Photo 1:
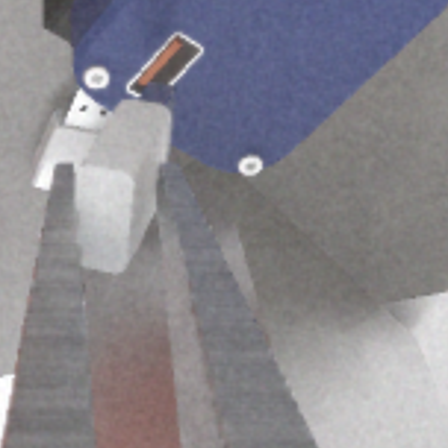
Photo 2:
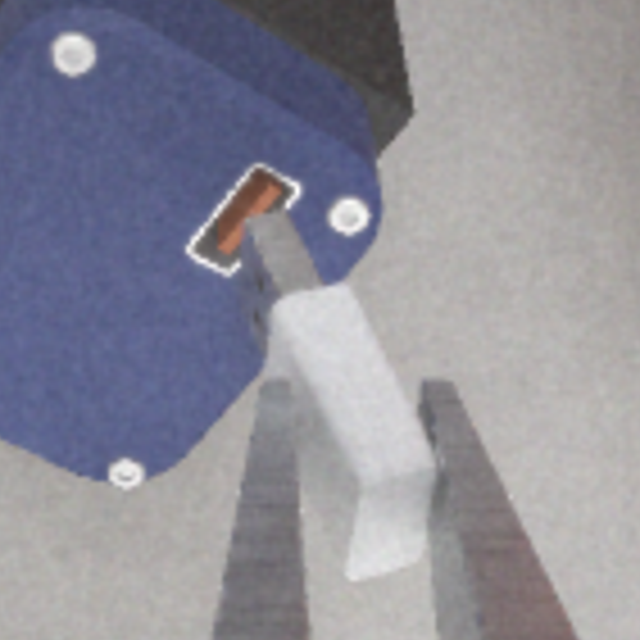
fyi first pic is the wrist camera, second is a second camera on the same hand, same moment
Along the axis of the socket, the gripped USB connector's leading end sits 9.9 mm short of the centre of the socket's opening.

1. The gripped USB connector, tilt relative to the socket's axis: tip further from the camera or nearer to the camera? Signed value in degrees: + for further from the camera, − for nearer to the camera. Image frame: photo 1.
+16
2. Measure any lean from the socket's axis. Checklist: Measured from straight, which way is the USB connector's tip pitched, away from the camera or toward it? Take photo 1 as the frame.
The tip is pitched 16° away from the camera.
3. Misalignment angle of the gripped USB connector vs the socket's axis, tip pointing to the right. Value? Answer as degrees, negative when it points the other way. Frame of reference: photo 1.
+16
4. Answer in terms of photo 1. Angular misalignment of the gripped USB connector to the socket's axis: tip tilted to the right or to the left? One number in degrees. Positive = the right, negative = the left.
+16
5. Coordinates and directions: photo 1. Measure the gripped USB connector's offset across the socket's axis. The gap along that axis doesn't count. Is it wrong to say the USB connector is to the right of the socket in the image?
Yes
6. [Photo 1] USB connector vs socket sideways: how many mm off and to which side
2 mm, left
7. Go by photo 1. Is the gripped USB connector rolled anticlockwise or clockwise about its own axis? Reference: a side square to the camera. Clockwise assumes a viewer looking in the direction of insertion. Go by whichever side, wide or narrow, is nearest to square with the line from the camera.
anticlockwise
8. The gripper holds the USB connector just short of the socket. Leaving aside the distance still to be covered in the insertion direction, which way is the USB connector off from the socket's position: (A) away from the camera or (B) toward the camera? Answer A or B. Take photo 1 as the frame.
A
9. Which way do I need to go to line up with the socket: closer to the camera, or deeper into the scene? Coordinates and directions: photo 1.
Closer to the camera.
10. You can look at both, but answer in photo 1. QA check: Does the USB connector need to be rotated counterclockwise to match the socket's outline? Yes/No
No
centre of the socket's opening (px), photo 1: (164, 69)
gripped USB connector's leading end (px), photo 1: (158, 118)
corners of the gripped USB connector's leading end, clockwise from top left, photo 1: (148, 80), (177, 85), (169, 154), (141, 149)
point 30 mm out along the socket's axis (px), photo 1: (185, 189)
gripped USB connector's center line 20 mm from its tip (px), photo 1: (127, 174)
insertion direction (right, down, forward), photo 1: [0.00, -0.66, 0.75]
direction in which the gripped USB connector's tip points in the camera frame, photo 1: [0.32, -0.46, 0.82]
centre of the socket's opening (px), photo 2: (242, 220)
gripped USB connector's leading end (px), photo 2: (260, 255)
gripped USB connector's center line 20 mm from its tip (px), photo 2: (334, 407)
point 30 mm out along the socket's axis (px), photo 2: (247, 406)
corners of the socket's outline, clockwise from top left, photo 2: (257, 164), (298, 189), (229, 273), (188, 250)
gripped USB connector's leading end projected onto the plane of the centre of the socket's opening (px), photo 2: (258, 199)
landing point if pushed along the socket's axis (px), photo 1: (153, 81)
